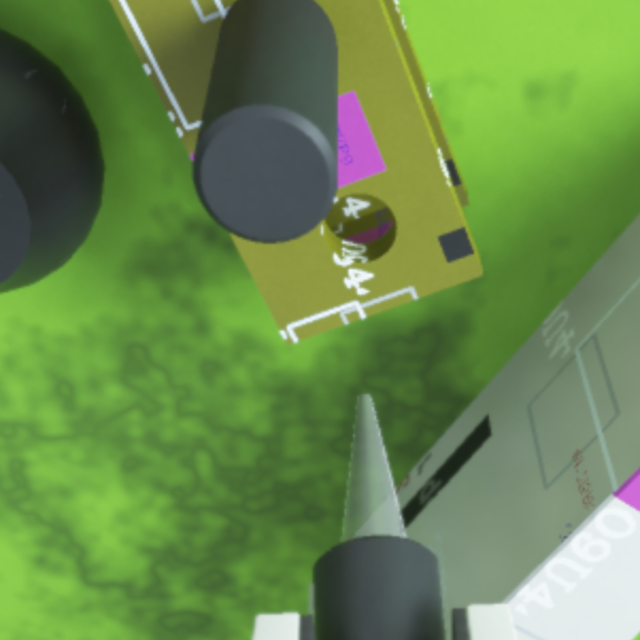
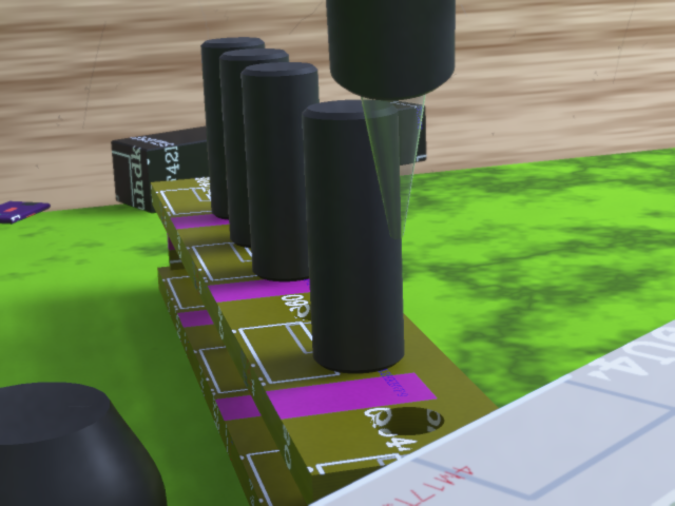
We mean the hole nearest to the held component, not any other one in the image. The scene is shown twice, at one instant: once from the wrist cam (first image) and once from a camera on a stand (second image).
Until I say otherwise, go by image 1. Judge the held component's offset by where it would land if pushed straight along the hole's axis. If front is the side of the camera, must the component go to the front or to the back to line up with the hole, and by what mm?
To the front, 10 mm.
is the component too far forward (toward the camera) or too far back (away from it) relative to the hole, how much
too far back, 10 mm
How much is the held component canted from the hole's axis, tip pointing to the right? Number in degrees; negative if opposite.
-2
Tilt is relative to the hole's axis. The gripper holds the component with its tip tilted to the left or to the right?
The tip is tilted to the left.
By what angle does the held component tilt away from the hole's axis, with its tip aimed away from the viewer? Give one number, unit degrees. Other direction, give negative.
-21
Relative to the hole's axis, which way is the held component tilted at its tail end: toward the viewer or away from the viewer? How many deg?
Away, 21 degrees
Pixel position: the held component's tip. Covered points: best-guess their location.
(364, 397)
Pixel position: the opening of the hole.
(359, 228)
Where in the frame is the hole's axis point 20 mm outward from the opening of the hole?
(361, 290)
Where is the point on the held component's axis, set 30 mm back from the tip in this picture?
(377, 584)
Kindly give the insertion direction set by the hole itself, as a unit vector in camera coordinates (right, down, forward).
[-0.07, -0.65, 0.76]
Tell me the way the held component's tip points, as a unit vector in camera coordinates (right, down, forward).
[-0.09, -0.88, 0.47]
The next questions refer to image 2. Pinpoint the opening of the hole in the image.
(407, 420)
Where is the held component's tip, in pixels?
(396, 235)
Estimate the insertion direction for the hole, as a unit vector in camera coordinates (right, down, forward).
[0.04, 0.96, 0.26]
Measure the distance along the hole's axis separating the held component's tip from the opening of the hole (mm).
33 mm
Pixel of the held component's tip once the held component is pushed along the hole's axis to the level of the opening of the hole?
(402, 446)
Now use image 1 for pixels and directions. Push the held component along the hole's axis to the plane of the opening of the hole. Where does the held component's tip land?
(360, 286)
